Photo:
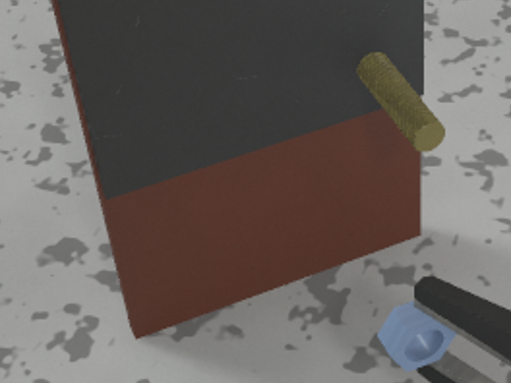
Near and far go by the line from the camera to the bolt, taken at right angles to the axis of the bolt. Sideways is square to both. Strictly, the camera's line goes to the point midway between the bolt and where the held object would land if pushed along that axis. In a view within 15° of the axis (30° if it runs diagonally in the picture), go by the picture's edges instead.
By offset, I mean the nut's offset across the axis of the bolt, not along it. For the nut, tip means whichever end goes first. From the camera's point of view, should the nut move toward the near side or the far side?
Toward the near side.

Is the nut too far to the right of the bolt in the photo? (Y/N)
N

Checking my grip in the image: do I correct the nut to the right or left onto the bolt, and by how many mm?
Right, 26.1 mm

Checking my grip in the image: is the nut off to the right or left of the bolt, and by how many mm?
Left, 26.1 mm
